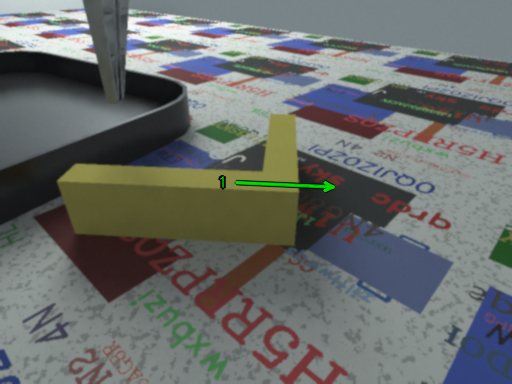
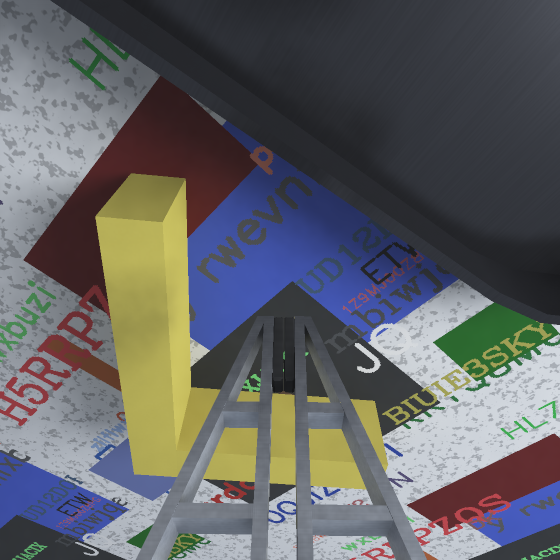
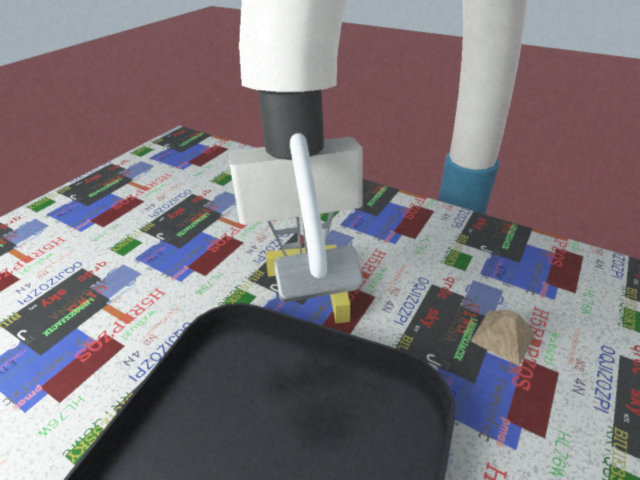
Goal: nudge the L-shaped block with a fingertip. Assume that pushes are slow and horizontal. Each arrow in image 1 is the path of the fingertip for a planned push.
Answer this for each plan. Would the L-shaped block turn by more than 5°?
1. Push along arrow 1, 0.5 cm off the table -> Yes
